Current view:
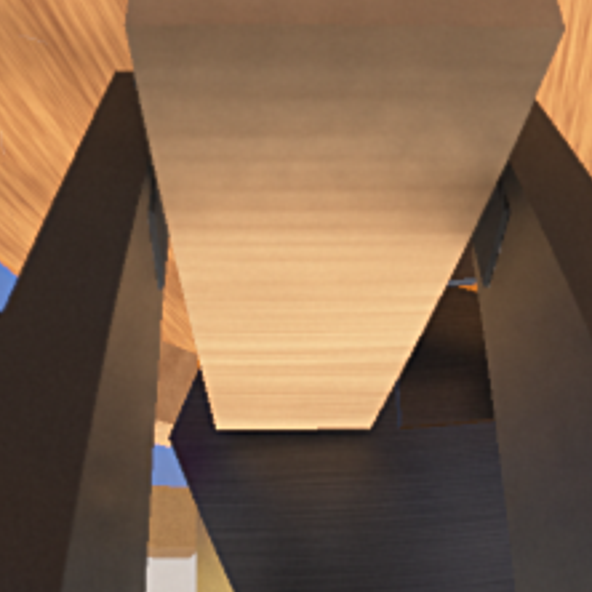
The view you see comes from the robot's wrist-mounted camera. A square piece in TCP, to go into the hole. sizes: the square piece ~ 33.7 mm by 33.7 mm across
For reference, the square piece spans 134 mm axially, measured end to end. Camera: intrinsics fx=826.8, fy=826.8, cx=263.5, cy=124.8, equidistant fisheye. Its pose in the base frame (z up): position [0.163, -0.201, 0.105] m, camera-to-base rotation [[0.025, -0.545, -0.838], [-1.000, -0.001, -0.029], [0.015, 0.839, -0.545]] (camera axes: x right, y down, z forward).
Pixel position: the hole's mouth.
(468, 349)
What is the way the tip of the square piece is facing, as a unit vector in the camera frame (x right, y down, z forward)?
[0.00, 0.55, 0.83]
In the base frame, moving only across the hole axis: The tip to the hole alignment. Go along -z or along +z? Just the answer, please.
-z
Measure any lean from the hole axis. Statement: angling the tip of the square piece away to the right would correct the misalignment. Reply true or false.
true
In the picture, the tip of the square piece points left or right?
left
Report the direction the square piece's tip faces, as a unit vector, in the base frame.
[-1.00, -0.02, 0.01]
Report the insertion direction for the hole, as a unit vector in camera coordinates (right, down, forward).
[0.08, 0.54, 0.84]
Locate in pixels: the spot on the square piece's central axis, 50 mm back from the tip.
(301, 269)
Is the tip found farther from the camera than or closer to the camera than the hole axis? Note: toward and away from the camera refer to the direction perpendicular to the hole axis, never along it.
closer
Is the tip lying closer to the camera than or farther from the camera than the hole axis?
closer
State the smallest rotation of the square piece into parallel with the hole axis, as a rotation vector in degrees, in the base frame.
[0, 0, 4]
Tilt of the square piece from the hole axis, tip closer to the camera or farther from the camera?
closer
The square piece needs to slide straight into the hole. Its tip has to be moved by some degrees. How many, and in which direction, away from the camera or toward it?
2 degrees, away from the camera.
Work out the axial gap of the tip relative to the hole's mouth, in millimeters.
9.7 mm
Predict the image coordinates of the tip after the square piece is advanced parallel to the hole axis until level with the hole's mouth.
(294, 368)
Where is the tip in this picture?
(292, 356)
